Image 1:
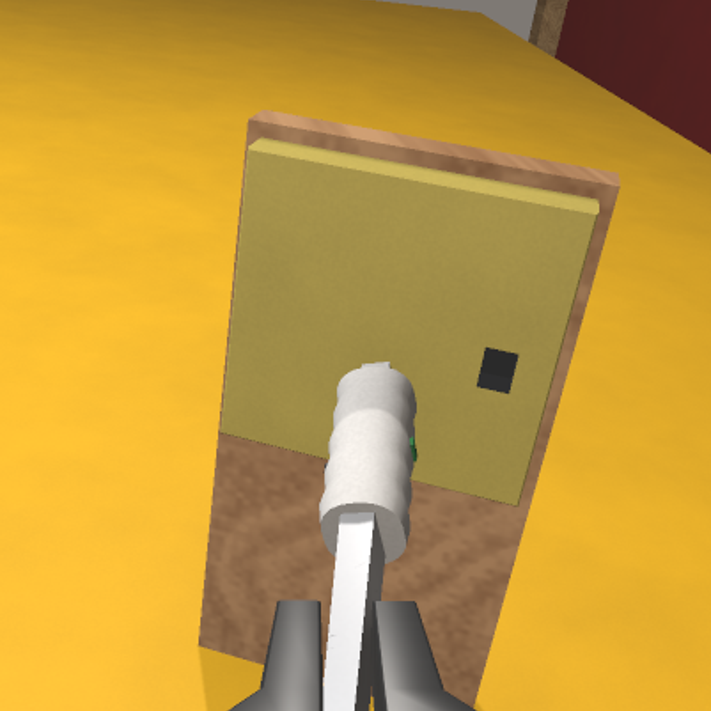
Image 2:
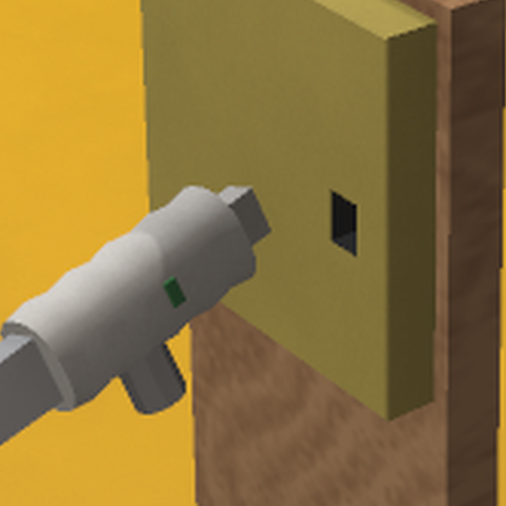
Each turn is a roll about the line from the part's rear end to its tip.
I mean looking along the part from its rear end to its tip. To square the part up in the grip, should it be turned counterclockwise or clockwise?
clockwise
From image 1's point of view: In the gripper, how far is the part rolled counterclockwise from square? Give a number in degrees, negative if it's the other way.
13
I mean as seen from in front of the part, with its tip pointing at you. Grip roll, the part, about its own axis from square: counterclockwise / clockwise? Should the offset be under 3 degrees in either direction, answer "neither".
clockwise
